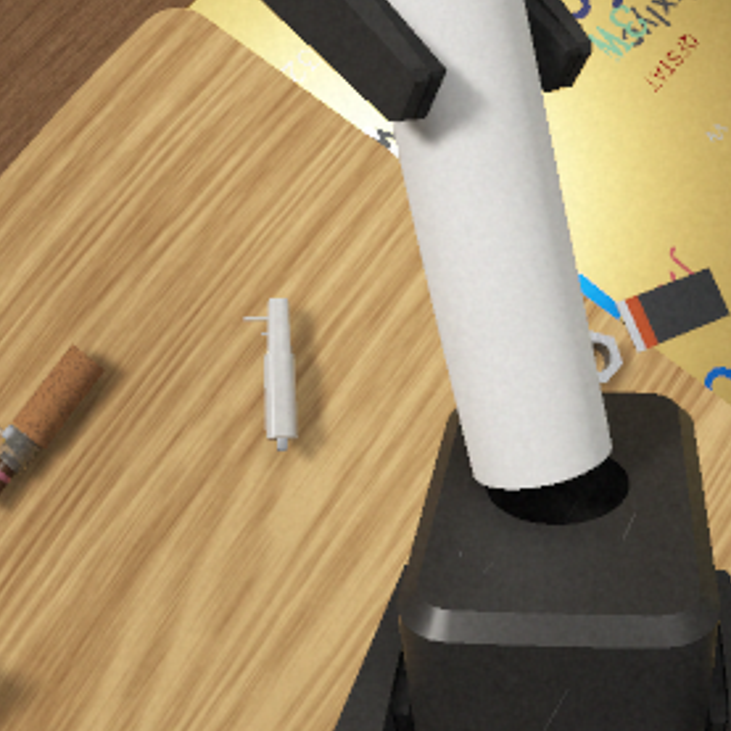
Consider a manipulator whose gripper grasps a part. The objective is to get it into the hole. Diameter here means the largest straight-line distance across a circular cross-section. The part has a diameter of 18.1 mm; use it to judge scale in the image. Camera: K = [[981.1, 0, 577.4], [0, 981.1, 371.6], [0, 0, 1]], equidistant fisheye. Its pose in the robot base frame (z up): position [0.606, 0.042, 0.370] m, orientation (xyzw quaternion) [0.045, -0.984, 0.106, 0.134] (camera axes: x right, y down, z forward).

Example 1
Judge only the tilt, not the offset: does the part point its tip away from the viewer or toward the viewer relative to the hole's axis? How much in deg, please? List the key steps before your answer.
If it were straight, the part would be seen about 58° from end-on
It's seen about 68° from end-on
Its tail end leans 68 - 58 = 10° away from the viewer, so its tip points toward the viewer
So: toward, 10 degrees
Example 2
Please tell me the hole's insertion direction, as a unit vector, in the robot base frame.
[-0.22, 0.76, -0.61]
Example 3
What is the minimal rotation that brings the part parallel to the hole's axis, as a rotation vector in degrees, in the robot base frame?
[-11, -8, -6]
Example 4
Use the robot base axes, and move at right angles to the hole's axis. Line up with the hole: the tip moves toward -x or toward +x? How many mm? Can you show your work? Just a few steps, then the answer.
Move to the right ≈ 1.9 mm, along [-0.97, -0.08, 0.25]
Move away from the viewer ≈ -2.1 mm, along [-0.14, -0.64, -0.76]
x: 1.9 × -0.97 + -2.1 × -0.14 = -1.5 mm
So: -x, 1.5 mm
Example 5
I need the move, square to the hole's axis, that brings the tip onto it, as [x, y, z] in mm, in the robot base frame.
[-1.6, 1.2, 2.1]
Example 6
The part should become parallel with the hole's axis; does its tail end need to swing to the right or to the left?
right
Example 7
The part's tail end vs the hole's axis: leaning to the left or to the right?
left
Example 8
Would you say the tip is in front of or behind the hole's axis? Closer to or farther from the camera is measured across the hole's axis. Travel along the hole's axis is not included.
behind
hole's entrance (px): (557, 482)
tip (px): (542, 457)
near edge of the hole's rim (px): (558, 524)
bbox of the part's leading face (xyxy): [473, 429, 611, 488]
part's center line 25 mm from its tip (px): (500, 268)
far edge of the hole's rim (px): (556, 445)
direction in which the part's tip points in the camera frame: [0.19, 0.94, 0.29]
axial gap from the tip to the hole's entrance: 2.4 mm
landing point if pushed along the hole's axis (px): (542, 473)
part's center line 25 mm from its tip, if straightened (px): (539, 274)
